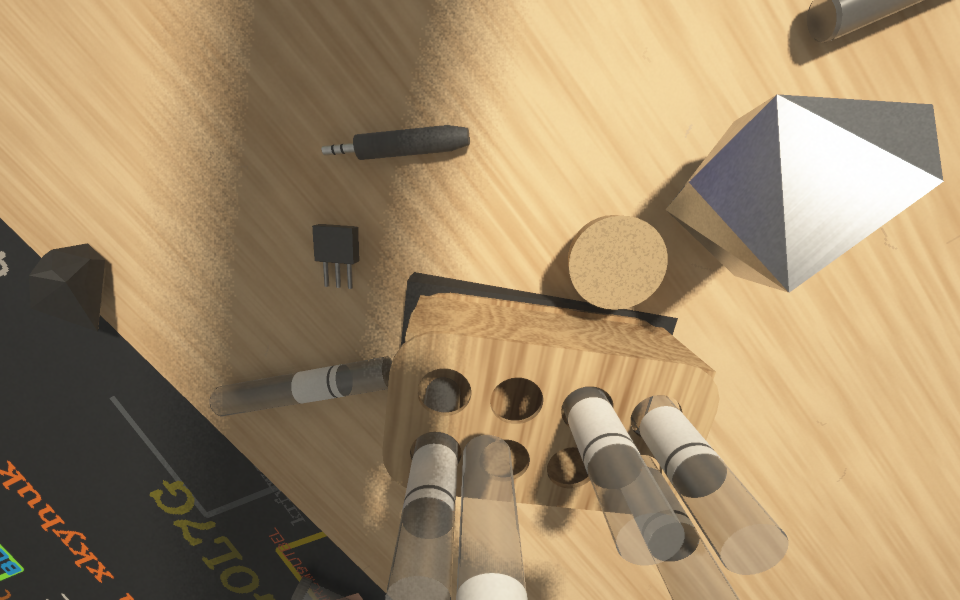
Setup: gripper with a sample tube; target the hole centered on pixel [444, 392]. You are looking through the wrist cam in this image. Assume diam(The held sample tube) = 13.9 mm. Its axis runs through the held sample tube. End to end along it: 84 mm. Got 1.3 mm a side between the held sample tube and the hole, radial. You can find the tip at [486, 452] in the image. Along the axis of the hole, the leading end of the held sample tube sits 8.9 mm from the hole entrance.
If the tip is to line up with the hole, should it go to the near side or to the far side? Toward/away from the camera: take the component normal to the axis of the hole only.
near side
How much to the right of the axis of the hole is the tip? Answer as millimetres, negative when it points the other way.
13.1
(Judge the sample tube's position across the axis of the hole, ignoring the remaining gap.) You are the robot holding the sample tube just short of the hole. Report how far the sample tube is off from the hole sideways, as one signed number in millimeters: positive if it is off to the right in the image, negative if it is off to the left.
+13.1 mm
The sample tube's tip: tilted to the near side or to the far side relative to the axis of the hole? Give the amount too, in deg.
1° to the near side
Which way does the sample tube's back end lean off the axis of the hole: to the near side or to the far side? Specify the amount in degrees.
1° to the far side
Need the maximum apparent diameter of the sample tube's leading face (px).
42
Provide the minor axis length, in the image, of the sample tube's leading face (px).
34
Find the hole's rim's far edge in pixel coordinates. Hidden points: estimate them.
[444, 415]
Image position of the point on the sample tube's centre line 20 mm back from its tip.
[488, 507]
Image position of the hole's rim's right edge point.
[471, 393]
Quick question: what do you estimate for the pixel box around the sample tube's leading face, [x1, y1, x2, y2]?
[465, 434, 508, 469]
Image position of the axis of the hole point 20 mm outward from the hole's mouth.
[439, 434]
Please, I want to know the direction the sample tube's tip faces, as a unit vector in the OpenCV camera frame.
[-0.01, -0.33, 0.94]
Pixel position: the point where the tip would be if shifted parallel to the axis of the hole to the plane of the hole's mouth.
[485, 433]
